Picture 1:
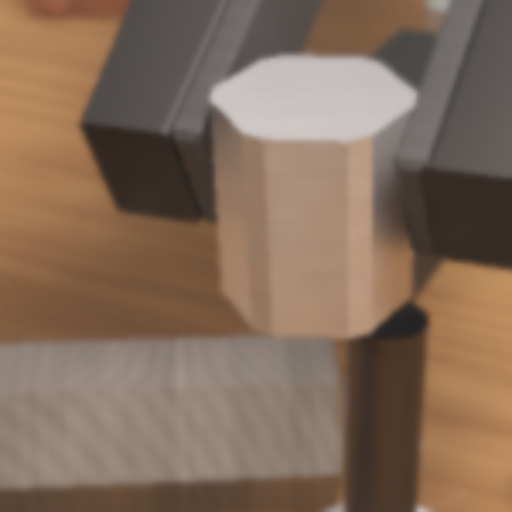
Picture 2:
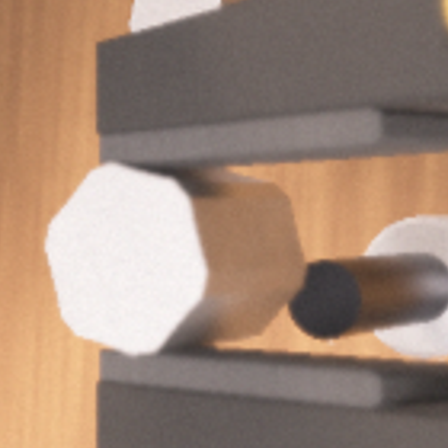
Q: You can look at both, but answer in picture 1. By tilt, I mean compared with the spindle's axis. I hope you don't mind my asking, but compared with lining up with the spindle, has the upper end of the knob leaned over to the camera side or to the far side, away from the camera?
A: Camera side
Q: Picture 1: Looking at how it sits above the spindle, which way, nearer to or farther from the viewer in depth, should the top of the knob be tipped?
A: Away from the viewer
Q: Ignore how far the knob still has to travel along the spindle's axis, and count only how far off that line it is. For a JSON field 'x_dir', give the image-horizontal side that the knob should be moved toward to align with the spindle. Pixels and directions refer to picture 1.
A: right
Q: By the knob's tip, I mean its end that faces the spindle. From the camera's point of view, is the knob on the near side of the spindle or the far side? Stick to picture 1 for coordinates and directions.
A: The near side.
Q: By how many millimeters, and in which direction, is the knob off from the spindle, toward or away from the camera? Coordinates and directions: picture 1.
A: 4.5 mm toward the camera
